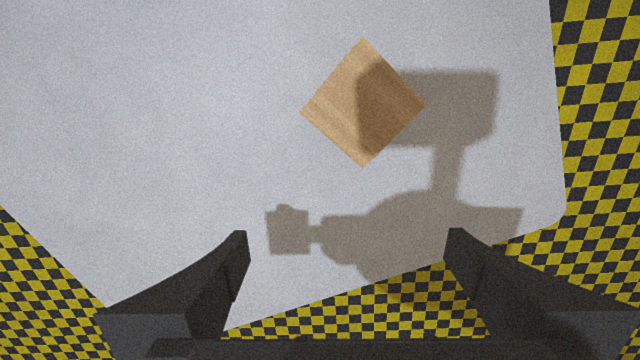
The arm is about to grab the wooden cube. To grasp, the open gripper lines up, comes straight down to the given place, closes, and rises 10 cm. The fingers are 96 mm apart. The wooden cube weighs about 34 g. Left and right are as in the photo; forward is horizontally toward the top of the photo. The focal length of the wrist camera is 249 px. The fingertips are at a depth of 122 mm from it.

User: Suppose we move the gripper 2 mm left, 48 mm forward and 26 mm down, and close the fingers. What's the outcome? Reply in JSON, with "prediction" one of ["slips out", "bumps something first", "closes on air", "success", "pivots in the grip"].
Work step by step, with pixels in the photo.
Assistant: Open fingertips: [249, 137] and [436, 133]
Their height above the table: 21 mm
Way in: clear.
The fingers overlap it by 18 mm from their tips.
They meet a corner or a slope.
That's too steep for friction to hold.
Answer: {"prediction": "slips out"}
